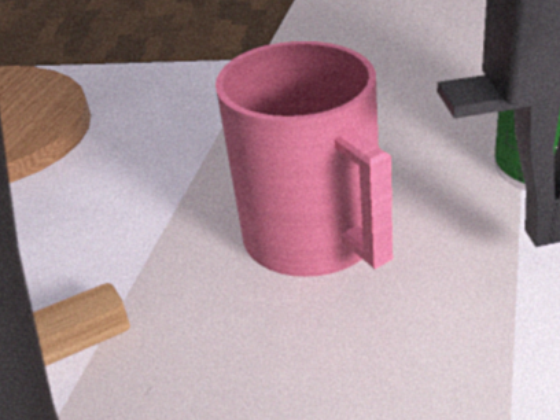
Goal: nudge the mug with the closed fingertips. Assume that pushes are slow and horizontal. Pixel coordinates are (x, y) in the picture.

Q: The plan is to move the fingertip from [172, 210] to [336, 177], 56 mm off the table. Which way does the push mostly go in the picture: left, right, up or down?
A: right

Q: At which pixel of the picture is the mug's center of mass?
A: [312, 174]

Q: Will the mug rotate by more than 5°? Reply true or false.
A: true
